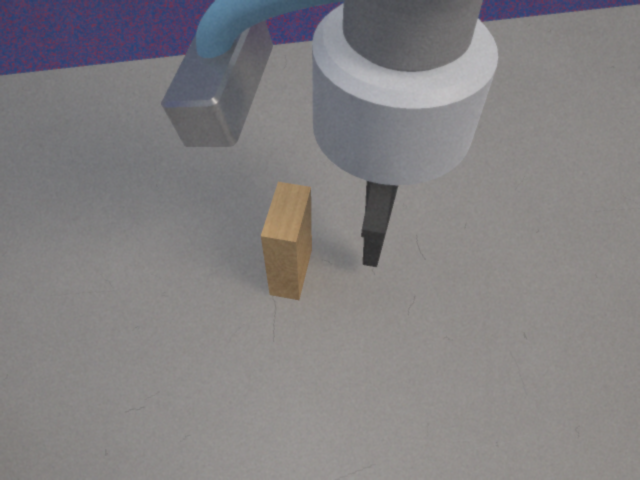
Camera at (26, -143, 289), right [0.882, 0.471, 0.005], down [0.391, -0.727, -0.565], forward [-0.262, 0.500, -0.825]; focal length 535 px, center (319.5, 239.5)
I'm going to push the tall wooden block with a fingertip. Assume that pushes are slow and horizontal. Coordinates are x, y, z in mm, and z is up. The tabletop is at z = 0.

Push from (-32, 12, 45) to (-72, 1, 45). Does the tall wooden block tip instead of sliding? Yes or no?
Yes
